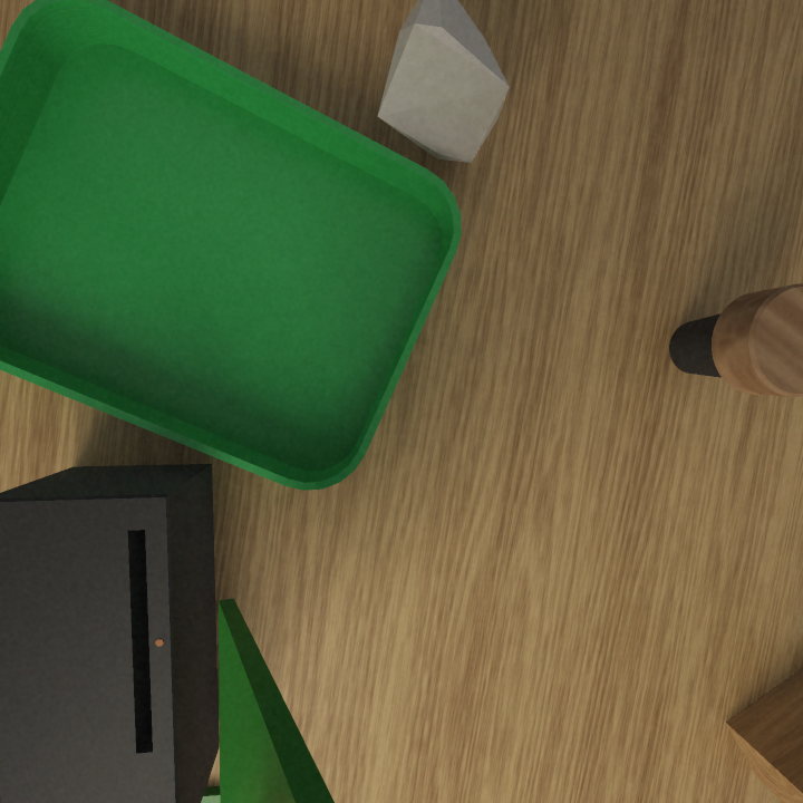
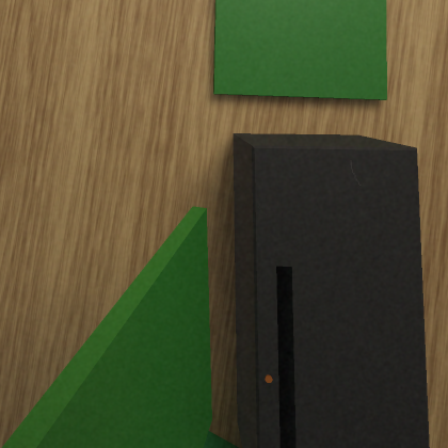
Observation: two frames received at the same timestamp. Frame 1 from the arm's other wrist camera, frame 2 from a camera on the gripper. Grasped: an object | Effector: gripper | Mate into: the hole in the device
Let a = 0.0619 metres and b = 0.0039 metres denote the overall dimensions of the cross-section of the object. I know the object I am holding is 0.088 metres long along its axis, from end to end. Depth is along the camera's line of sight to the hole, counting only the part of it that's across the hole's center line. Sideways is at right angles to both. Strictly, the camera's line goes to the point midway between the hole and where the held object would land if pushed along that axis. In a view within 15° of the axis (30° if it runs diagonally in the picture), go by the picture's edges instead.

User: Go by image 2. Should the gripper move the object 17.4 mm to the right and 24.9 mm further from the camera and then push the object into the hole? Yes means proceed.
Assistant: No. Tilt the object's tail end 22° to the right and 4° nearer to the camera, pivoting on its leading end. Then make that move, and guide it straight in.
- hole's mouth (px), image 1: (140, 643)
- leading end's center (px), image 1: (227, 719)
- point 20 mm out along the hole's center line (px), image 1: (103, 693)
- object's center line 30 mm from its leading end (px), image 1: (244, 790)
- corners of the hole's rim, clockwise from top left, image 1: (127, 530), (145, 529), (152, 752), (136, 753)
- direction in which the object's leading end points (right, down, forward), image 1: [-0.45, 0.10, 0.89]
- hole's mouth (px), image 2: (286, 379)
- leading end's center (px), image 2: (202, 314)
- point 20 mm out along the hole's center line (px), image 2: (307, 432)
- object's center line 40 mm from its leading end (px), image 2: (146, 432)
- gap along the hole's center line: 5.7 mm
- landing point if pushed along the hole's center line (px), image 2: (201, 304)
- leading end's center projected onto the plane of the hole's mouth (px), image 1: (232, 704)
